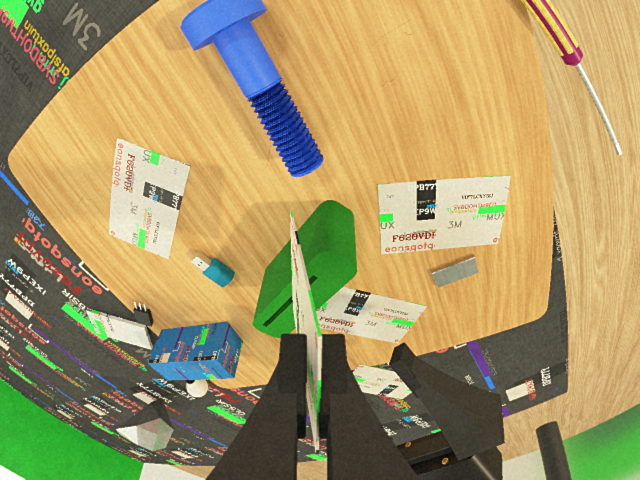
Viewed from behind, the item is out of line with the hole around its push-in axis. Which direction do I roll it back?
Clockwise
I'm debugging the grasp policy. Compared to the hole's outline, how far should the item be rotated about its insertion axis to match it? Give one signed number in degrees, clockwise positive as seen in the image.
34°
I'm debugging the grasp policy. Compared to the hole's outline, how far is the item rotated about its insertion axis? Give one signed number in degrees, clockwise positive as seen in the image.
-34°
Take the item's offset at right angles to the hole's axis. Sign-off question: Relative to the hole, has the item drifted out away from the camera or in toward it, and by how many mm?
In toward the camera, 39 mm
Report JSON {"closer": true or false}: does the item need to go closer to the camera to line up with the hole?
{"closer": false}
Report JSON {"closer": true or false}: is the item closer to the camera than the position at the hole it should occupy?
{"closer": true}
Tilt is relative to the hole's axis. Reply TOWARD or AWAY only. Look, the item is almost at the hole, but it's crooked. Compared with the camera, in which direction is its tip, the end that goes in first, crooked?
AWAY
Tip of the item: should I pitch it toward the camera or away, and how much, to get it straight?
Toward, 15°
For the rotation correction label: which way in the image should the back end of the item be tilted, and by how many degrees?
Left, 9°
